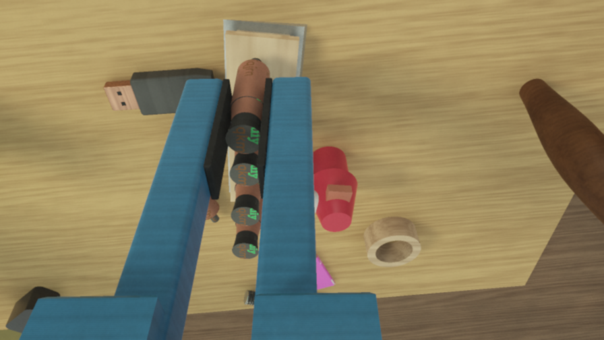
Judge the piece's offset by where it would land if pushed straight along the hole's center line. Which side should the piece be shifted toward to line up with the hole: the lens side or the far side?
the far side

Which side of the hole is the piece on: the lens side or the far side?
the lens side
